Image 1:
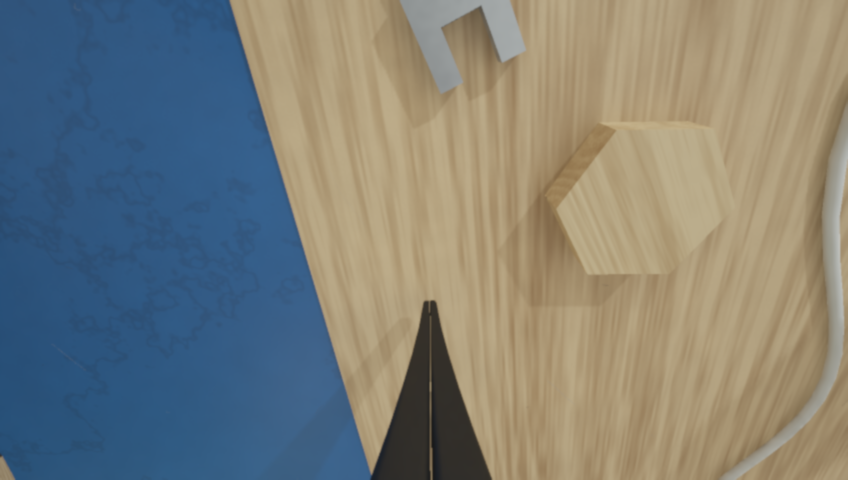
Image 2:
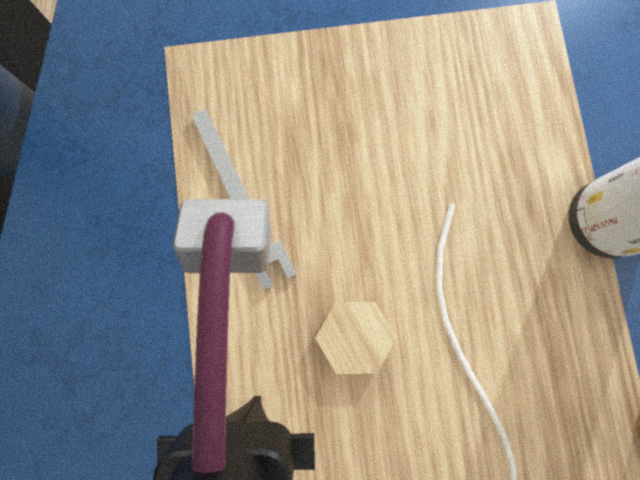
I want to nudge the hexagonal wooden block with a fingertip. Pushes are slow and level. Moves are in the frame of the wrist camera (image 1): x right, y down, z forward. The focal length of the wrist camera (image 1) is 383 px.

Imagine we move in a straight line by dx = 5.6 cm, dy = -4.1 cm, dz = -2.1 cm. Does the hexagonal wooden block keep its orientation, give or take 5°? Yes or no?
No

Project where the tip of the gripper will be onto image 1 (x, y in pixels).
[580, 203]

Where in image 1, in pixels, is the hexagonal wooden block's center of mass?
[635, 200]

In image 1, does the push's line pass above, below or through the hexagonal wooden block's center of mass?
Above it

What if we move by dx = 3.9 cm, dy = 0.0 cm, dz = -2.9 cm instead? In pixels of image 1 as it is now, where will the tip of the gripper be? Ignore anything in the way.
[541, 318]
